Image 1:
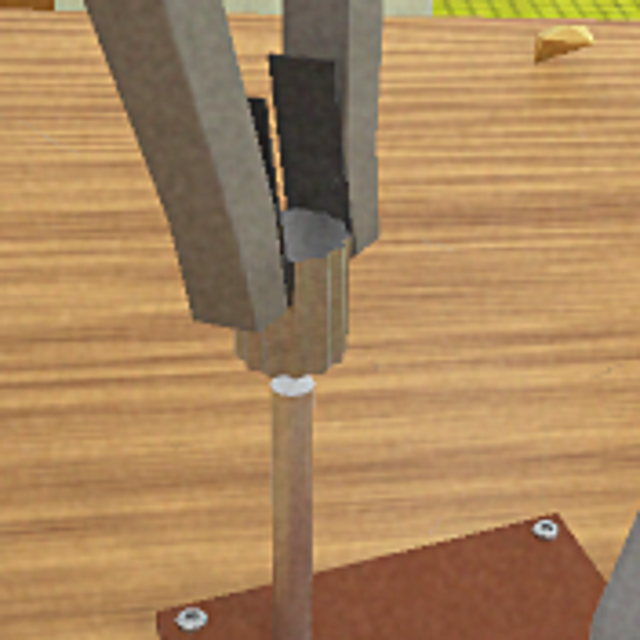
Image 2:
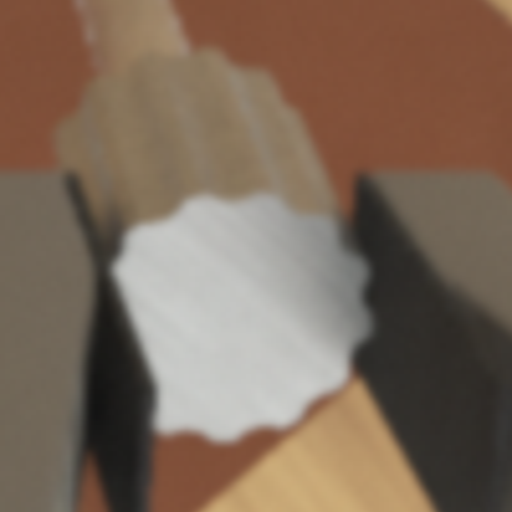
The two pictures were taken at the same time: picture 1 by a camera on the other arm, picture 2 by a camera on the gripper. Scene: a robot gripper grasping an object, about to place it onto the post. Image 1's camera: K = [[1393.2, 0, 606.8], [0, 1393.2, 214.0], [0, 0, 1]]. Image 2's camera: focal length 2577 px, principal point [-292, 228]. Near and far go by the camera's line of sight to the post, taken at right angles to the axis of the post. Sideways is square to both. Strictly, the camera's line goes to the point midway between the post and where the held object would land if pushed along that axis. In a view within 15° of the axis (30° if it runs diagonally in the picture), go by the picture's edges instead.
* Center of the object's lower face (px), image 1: [291, 348]
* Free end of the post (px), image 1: [292, 383]
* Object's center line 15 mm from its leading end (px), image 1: [292, 270]
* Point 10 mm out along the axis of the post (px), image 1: [292, 333]
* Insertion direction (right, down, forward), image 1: [-0.10, 0.89, 0.45]
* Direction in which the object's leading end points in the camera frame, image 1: [-0.10, 0.89, 0.45]
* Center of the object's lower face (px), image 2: [176, 164]
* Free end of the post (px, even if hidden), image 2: [163, 122]
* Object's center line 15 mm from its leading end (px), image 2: [211, 267]
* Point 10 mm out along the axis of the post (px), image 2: [183, 184]
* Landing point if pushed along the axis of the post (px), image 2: [161, 120]
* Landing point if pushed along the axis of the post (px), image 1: [291, 383]

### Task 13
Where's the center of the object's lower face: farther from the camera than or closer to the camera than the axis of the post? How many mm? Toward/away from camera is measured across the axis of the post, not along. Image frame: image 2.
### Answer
0 mm

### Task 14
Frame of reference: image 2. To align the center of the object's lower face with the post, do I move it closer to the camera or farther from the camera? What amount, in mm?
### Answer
0 mm
